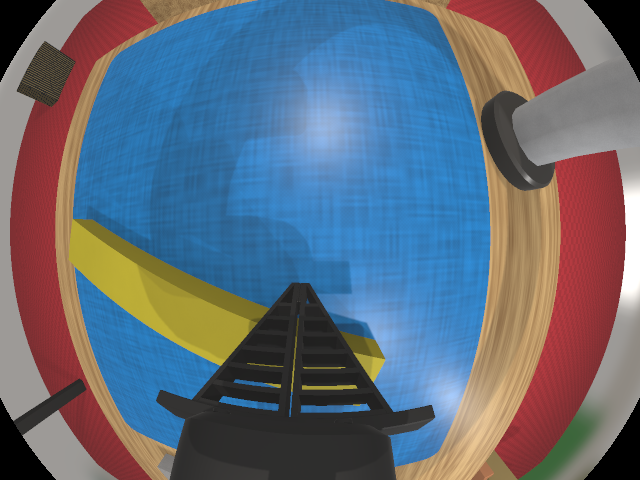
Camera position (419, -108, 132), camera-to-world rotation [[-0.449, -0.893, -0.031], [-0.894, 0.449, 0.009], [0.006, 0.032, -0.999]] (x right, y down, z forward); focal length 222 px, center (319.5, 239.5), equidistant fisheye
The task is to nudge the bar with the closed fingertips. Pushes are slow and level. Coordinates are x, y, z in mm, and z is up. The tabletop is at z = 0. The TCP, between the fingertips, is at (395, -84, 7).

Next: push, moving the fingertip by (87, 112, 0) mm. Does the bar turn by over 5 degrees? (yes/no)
no

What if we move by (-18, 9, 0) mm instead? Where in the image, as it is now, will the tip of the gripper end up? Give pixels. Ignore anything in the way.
(300, 321)
